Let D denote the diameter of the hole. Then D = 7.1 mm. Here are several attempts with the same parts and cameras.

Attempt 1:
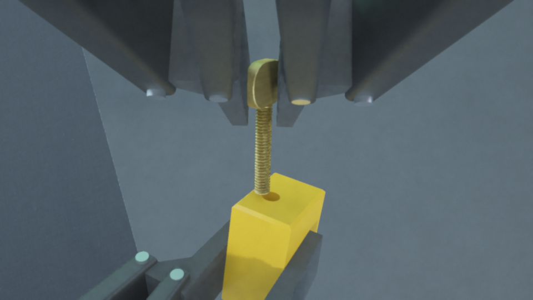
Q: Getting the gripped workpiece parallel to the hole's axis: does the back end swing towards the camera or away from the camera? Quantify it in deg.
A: Towards, 4°
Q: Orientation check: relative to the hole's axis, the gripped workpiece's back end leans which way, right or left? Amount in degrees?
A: Left, 6°
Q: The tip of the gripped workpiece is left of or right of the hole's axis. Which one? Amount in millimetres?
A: Left, 4 mm

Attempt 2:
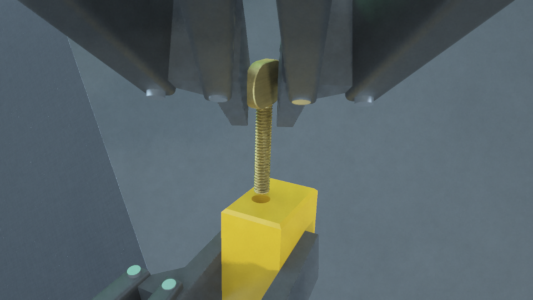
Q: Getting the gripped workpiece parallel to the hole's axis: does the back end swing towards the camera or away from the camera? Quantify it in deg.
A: 0°
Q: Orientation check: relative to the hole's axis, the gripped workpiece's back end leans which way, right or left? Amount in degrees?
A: 0°
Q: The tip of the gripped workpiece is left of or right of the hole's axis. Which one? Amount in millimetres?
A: 0 mm

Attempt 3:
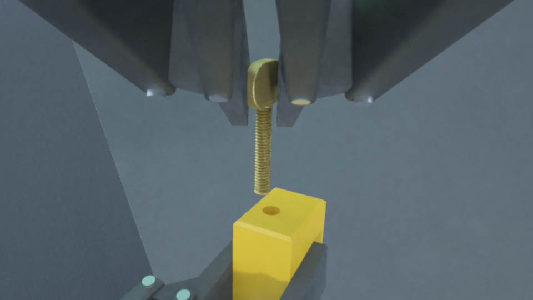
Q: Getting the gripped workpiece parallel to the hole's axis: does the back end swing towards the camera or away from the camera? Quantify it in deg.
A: Towards, 2°
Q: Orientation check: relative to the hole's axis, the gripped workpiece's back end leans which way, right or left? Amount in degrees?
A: 0°
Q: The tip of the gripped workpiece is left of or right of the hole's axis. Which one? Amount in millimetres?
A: Left, 4 mm
